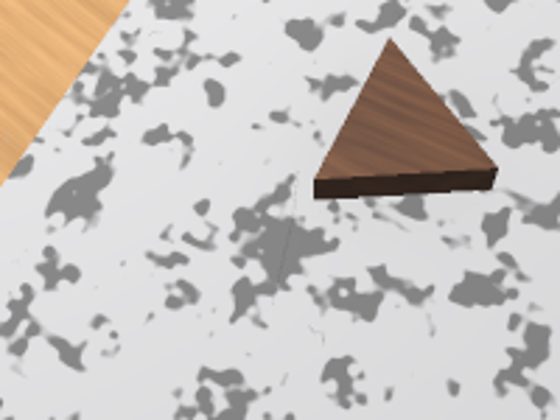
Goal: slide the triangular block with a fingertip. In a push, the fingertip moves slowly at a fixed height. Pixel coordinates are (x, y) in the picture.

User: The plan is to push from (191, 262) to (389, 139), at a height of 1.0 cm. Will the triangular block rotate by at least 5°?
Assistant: No.
